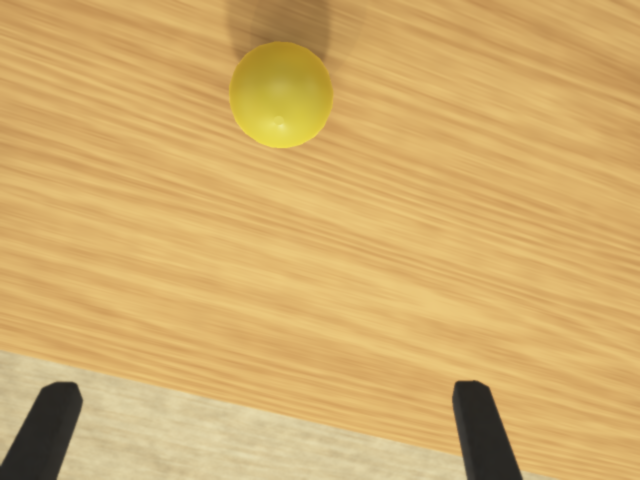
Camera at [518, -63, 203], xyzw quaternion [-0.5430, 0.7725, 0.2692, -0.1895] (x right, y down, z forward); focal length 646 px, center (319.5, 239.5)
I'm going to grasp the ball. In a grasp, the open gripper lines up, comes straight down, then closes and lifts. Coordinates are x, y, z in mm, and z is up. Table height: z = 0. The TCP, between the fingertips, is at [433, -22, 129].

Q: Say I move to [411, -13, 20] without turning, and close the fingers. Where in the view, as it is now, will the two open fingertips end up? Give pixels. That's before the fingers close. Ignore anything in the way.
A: [188, 176] and [388, 175]

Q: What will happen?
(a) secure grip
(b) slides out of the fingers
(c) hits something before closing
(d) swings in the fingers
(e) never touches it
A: e
